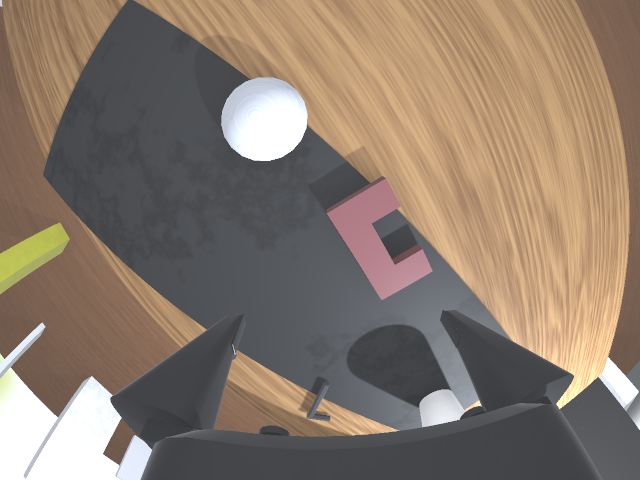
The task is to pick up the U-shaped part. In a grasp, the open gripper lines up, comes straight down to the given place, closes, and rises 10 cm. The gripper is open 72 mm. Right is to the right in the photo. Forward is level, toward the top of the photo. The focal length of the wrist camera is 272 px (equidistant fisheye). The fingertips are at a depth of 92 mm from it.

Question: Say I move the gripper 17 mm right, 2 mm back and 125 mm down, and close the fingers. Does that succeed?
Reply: Yes.
